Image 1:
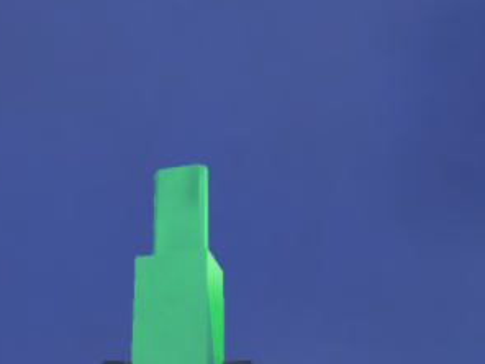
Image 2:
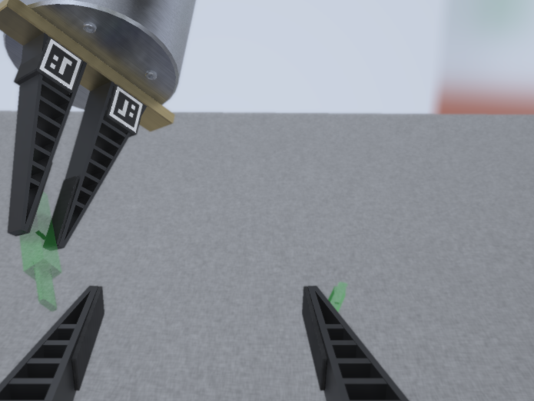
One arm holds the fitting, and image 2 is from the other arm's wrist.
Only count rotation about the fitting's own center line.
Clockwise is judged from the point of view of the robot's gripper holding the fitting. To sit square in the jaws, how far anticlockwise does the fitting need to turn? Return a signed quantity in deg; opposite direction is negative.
-16
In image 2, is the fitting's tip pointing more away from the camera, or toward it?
toward
